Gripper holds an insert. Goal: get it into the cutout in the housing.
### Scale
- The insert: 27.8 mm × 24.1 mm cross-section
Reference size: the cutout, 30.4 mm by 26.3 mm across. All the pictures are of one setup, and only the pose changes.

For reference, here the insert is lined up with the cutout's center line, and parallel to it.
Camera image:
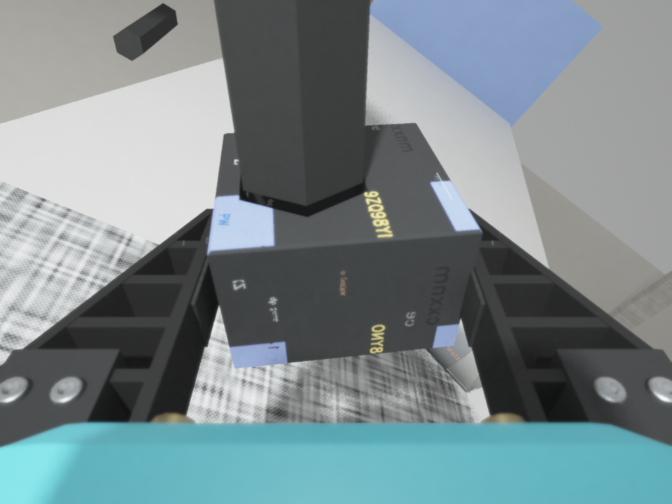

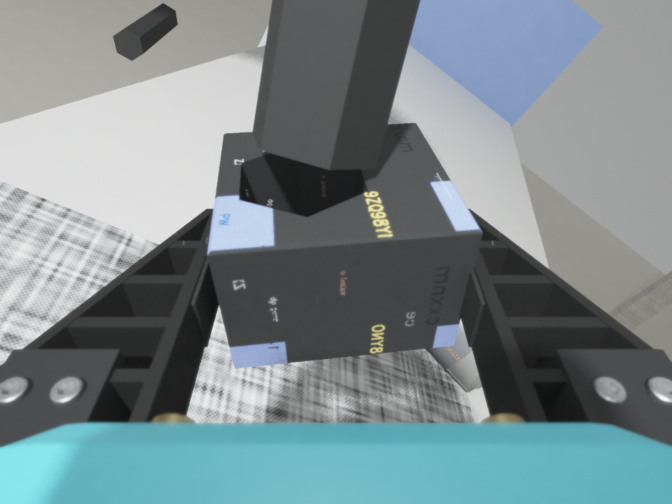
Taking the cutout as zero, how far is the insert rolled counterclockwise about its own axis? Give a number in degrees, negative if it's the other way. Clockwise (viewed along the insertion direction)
7
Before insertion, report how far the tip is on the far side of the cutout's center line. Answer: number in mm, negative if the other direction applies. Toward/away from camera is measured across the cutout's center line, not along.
1.6
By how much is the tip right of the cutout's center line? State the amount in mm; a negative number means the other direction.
2.6

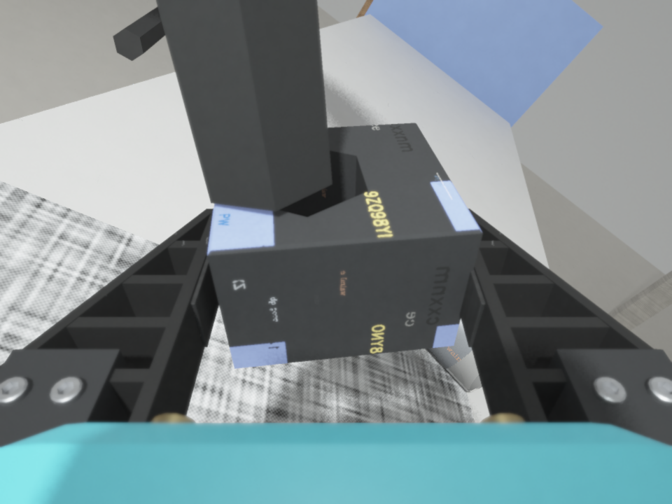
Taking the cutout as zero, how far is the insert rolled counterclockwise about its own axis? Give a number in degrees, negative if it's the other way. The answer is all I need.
4
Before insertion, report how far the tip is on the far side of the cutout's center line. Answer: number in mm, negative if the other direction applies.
-1.8
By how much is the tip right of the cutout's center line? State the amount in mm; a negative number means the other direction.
-6.8

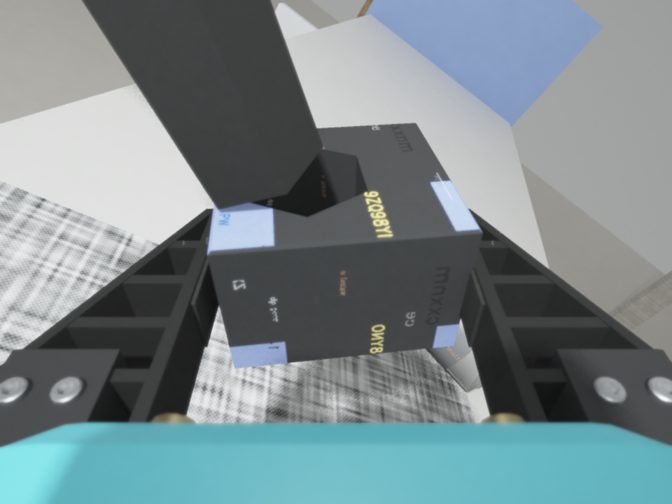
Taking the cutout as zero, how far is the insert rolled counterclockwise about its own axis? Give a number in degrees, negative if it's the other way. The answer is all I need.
23
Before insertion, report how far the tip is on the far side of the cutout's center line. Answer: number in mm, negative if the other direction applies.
-1.4
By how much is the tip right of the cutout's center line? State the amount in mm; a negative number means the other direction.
-8.8

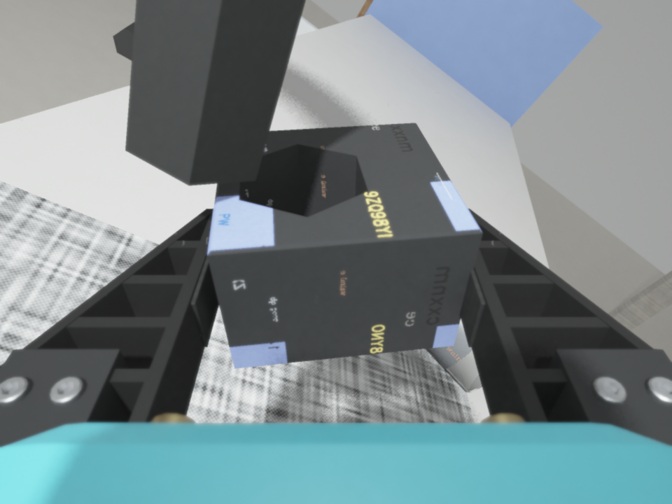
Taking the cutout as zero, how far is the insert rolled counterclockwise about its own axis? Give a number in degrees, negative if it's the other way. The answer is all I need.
0
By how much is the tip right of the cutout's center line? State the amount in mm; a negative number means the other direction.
-20.6

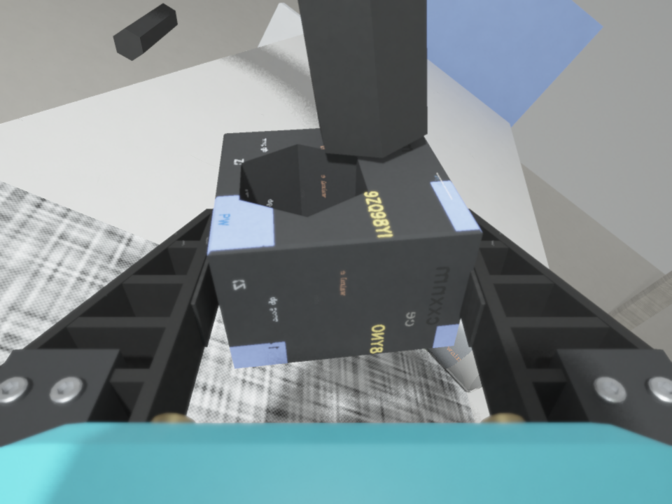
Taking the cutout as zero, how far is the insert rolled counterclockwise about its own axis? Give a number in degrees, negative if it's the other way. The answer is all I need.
0
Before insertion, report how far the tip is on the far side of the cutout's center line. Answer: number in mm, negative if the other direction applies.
18.1
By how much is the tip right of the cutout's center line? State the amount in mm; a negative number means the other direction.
15.8

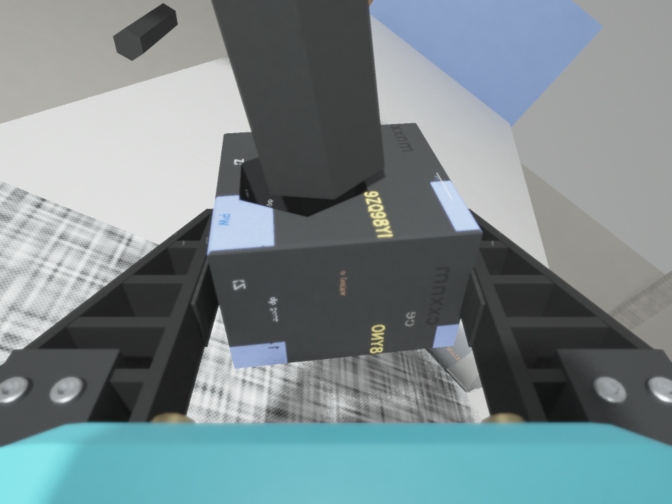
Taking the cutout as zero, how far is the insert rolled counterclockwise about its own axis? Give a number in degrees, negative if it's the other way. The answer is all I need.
4
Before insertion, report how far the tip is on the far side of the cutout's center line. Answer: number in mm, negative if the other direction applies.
1.4
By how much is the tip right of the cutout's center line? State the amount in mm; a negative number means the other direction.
4.5

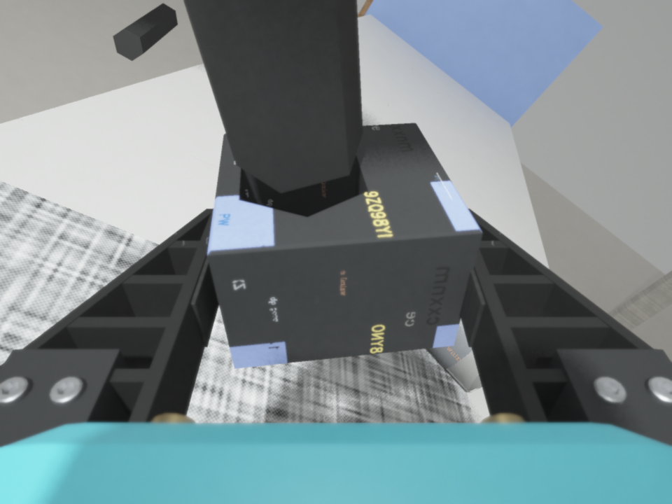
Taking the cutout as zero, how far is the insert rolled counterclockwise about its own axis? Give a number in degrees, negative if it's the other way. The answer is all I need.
-21
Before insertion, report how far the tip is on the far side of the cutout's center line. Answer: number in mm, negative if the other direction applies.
2.0
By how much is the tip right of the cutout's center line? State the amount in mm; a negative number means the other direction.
0.1
